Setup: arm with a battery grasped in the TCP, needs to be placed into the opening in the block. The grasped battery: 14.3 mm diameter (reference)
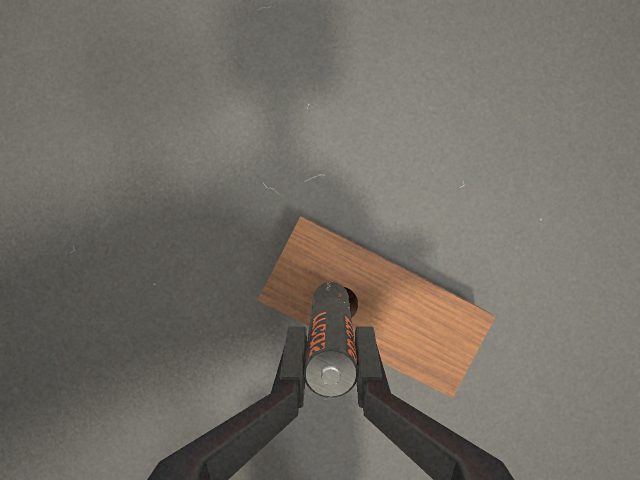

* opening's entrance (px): (340, 304)
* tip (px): (330, 298)
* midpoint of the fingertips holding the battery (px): (330, 341)
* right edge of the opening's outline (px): (358, 304)
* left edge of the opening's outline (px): (322, 304)
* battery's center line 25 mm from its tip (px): (330, 327)
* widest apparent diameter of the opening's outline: 36 px
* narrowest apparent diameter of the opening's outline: 35 px
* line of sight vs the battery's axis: 22 degrees
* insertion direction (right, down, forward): [-0.01, -0.03, 1.00]
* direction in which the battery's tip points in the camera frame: [0.00, -0.18, 0.98]
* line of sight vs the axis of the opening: 15 degrees
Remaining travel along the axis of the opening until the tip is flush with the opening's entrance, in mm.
Hard to tell when looking along the axis: about 0 to 13 mm. A look from the side would settle it.
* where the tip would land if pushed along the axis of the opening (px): (330, 297)
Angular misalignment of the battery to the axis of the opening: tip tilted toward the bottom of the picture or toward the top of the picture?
up
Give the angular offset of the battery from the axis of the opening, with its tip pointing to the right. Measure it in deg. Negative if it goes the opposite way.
1
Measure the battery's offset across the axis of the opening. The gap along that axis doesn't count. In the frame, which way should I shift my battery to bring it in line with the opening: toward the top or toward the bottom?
bottom
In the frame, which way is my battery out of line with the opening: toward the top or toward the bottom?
top
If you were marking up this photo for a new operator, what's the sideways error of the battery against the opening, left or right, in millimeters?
Left, 3.9 mm
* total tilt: 9 degrees
